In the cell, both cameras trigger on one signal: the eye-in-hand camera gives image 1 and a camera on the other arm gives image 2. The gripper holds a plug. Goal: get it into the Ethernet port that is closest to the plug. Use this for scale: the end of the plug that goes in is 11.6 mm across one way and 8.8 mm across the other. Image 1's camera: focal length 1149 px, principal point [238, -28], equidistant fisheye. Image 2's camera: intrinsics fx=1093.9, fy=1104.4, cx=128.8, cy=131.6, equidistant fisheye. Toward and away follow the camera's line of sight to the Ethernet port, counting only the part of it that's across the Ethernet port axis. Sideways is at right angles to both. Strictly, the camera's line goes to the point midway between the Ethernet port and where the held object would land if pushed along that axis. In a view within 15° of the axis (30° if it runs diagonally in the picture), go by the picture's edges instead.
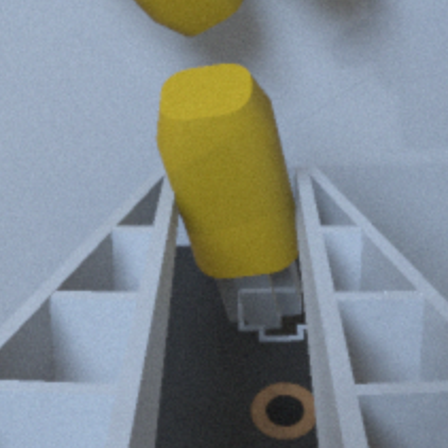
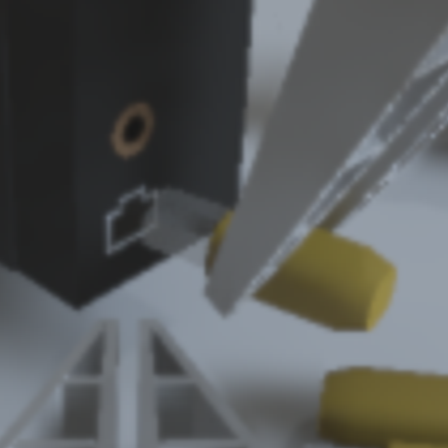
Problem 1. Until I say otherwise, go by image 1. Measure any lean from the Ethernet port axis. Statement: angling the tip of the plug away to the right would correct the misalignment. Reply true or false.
false
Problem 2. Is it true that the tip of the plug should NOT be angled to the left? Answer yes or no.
no
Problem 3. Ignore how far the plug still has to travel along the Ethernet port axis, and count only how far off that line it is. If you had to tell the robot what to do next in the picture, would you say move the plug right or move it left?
I'd say move it right.
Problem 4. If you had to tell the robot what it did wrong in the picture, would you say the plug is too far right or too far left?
I'd say it's too far left.
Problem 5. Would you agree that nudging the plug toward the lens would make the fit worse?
Yes
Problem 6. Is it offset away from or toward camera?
Toward
